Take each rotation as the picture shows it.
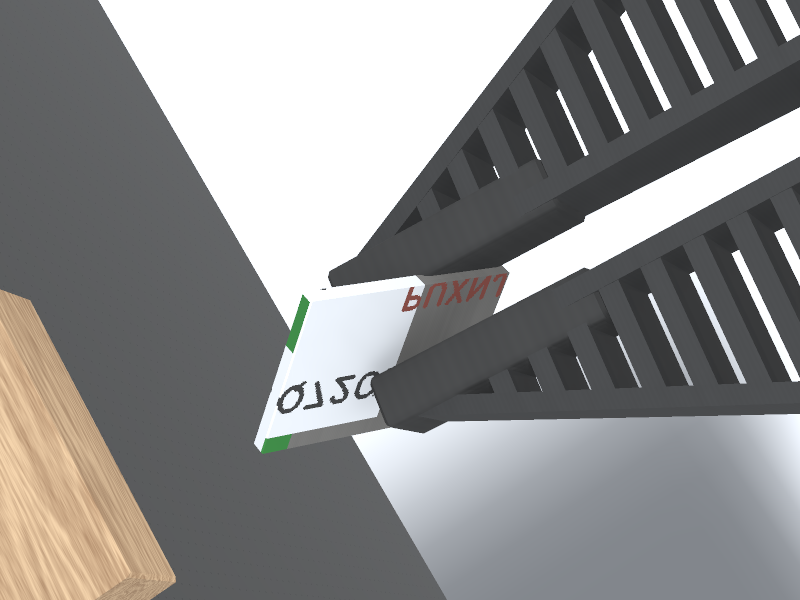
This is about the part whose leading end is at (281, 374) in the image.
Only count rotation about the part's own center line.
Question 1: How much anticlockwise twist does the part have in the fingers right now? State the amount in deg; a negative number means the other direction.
27
